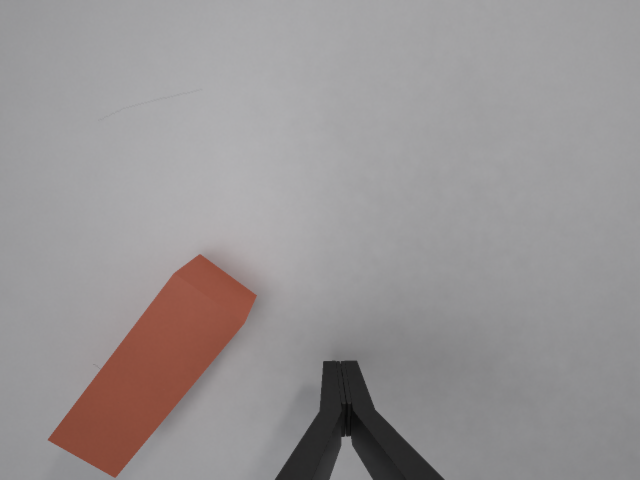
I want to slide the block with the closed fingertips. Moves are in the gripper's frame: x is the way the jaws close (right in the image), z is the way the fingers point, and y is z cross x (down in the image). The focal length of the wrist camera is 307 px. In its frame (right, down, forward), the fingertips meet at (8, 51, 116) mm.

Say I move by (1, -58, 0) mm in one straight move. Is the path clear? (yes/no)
yes
